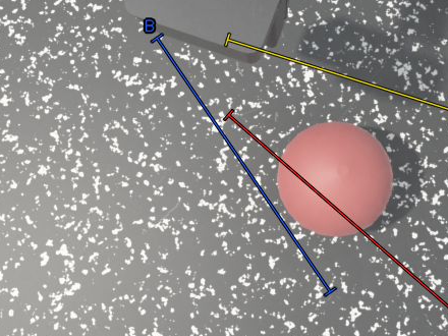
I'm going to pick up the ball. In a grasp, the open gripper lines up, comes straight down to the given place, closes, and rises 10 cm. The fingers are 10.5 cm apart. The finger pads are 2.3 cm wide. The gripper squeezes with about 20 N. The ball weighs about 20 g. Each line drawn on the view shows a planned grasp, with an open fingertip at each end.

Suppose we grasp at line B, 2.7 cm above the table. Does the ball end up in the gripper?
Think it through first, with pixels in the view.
Open fingertips: (157, 38) and (330, 291)
Way in: clear.
The fingers overlap it by 0.9 cm from their tips.
They only catch its edge, so the first finger pushes it aside.
Answer: No
